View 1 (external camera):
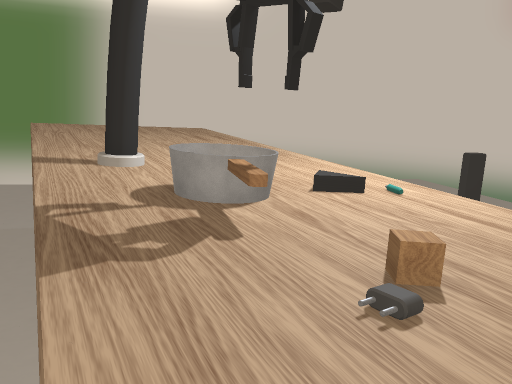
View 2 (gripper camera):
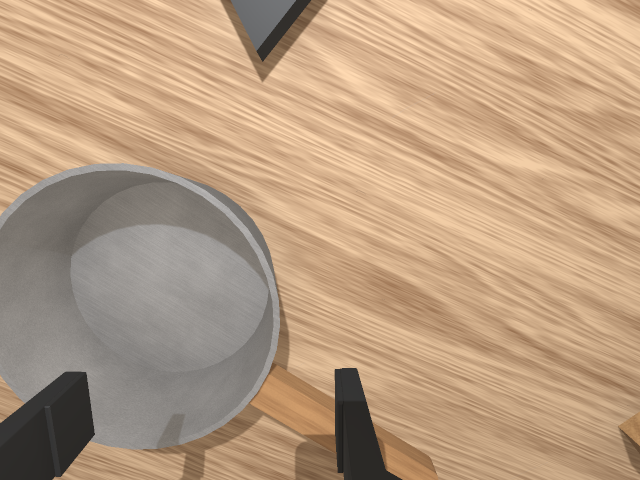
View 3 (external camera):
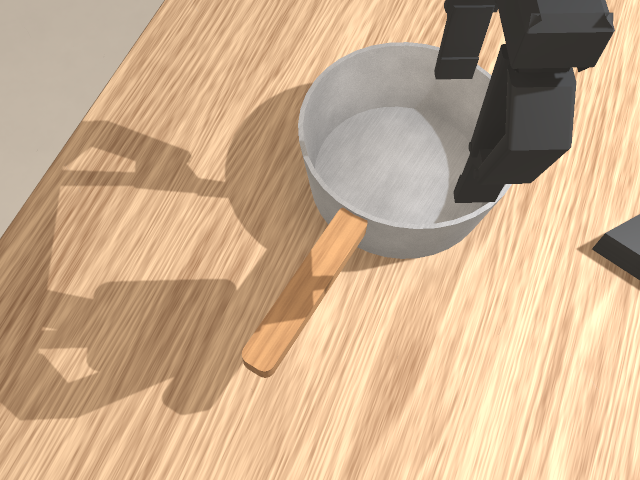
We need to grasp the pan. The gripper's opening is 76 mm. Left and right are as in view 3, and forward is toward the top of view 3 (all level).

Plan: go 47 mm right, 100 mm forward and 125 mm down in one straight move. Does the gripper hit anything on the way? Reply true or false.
true
